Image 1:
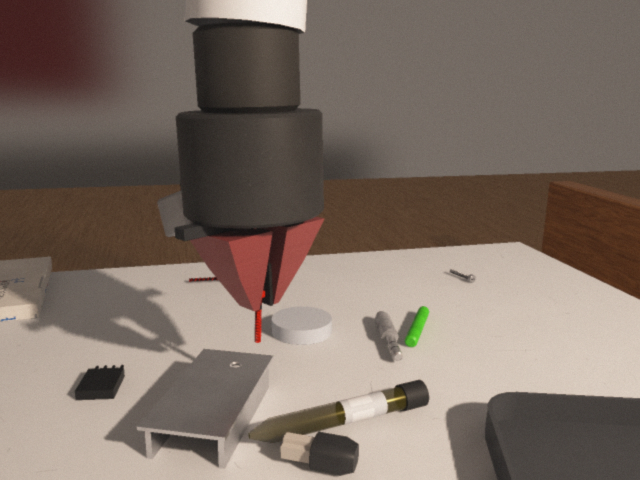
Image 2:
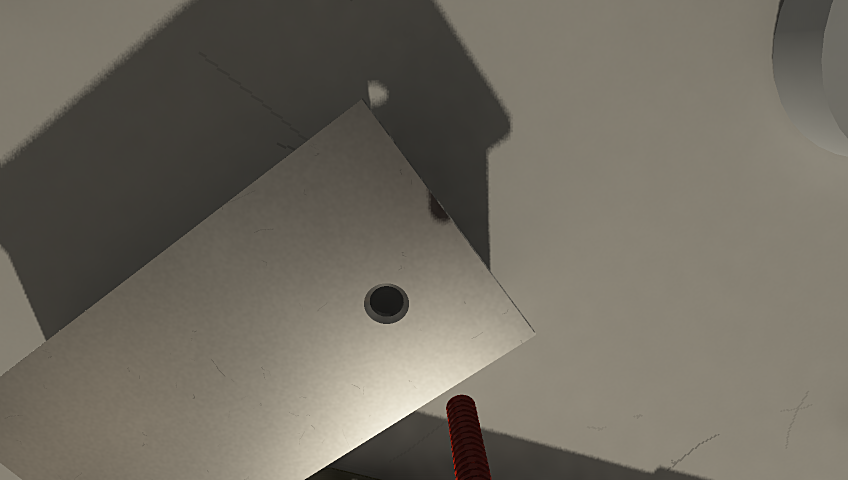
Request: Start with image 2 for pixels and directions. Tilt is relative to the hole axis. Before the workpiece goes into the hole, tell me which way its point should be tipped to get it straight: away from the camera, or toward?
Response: Away

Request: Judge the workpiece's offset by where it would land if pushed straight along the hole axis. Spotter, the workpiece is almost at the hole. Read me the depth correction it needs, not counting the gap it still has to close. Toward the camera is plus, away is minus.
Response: +8 mm

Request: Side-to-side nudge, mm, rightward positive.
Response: -10 mm

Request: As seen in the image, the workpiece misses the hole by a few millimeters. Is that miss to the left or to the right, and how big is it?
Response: To the right, 10 mm

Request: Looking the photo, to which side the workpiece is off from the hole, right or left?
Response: Right
